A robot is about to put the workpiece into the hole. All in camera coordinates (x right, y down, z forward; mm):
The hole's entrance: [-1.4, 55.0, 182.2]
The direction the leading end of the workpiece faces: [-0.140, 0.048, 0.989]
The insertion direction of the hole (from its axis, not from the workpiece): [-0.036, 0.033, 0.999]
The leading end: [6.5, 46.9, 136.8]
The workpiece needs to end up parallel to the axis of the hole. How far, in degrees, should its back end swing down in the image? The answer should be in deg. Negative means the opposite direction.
1
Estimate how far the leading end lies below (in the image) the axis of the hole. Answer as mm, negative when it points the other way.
-6.6
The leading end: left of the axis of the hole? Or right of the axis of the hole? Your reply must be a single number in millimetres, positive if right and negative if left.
6.3
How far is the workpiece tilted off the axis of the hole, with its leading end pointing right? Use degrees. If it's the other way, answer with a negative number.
-6
